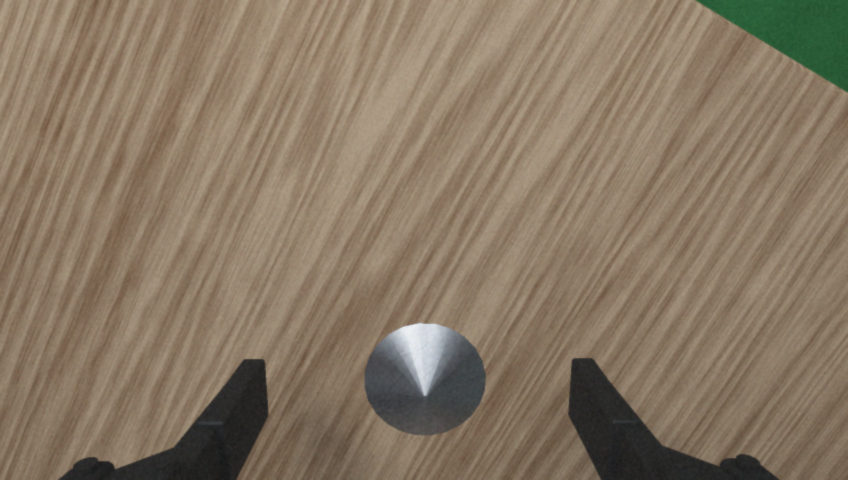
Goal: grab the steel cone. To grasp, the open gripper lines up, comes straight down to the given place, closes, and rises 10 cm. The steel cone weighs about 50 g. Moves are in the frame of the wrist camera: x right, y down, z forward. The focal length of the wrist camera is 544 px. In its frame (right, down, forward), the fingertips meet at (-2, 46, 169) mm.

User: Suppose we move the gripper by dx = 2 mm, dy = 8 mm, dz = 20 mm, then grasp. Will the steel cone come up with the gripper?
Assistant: No

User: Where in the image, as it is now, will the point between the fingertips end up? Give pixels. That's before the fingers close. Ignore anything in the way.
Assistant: (425, 394)

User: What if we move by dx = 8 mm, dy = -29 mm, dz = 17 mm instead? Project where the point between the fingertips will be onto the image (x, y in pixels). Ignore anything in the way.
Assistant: (442, 290)
